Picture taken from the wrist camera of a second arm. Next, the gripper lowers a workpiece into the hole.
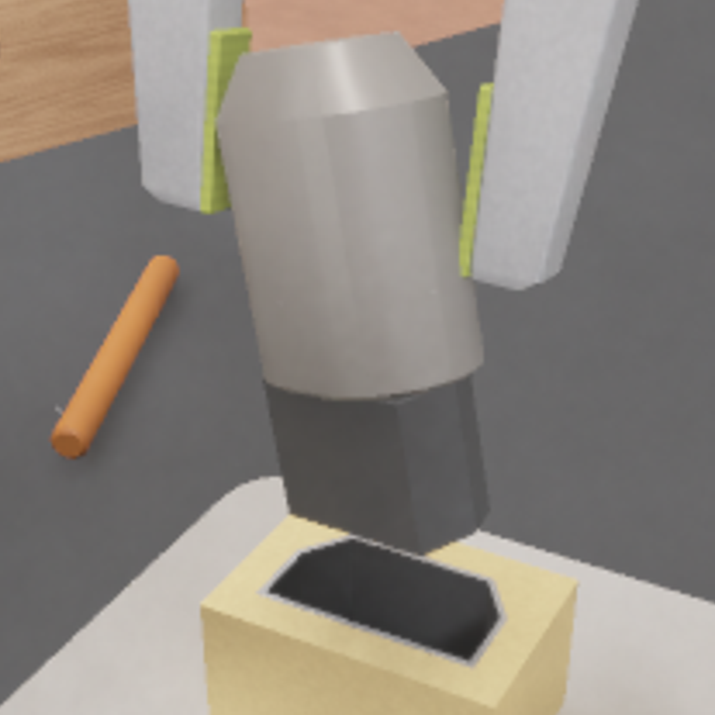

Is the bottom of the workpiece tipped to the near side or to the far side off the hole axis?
Near side

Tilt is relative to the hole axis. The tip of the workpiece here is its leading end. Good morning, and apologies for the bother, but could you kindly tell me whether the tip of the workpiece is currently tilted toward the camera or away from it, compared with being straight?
Toward

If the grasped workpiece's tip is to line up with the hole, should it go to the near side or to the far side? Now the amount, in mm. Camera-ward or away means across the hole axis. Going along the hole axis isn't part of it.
3.1 mm to the near side

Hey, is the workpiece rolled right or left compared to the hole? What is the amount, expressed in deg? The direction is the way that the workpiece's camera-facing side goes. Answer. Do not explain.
24 degrees left

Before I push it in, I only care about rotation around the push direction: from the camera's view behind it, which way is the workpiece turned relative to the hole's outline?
Clockwise

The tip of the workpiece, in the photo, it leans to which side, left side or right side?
right

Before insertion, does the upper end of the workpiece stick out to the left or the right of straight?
left

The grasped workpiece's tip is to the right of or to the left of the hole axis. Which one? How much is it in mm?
0.3 mm right

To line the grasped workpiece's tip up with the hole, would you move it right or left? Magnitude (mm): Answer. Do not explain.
0.3 mm left

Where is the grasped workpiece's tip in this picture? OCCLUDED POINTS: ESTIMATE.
(397, 517)

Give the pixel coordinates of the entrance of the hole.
(392, 592)

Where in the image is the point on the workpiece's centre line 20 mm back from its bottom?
(367, 336)

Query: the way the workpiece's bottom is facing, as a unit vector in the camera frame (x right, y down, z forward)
[0.14, 0.93, 0.33]

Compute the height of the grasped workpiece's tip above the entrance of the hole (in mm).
7.8

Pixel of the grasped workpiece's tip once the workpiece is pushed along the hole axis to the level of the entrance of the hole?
(396, 574)
